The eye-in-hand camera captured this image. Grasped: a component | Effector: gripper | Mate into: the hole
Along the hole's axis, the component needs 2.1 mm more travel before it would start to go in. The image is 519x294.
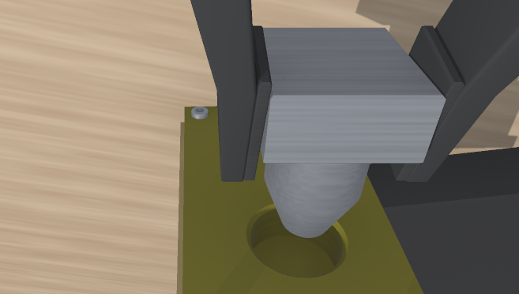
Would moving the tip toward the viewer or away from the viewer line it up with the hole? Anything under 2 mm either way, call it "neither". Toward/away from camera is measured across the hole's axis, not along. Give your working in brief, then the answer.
Tip at [304, 220], hole at [296, 236]
Gap along the axis ≈ 2.1 mm
Pushed straight in, it lands at [303, 226]
Its miss has a component of 11.6 px away from the viewer
Scale that way ≈ 2.78 px/mm
Offset = 11.6 / 2.78 = 4.2 mm
Answer: Toward
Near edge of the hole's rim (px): [290, 272]
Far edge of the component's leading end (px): [306, 205]
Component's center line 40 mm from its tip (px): [330, 87]
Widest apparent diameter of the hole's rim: 95 px
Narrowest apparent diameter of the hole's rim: 67 px
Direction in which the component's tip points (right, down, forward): [0.00, 0.82, 0.57]
